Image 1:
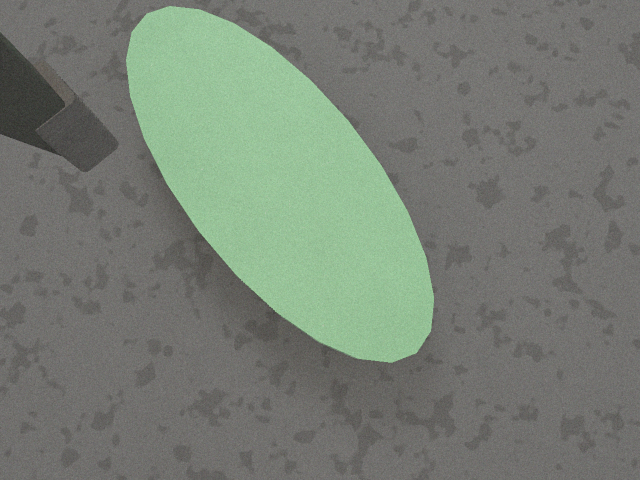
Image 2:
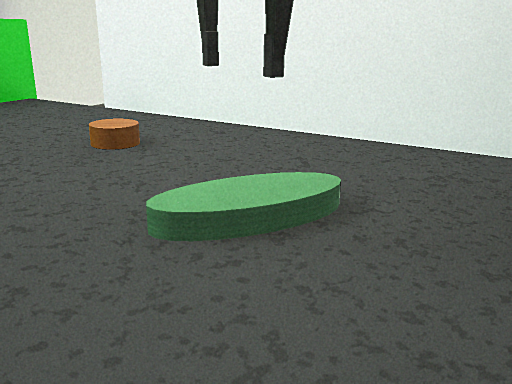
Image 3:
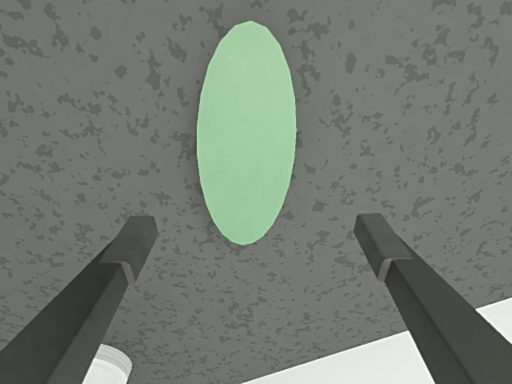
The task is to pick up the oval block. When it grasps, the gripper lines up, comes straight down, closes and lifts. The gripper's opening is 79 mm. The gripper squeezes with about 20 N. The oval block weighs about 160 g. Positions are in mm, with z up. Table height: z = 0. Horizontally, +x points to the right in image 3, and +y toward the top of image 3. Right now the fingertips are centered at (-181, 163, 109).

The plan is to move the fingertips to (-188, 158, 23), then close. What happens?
The fingers miss it, and close on air.

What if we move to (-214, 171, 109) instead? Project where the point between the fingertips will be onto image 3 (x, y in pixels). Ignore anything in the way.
(171, 207)

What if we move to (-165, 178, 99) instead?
(296, 180)
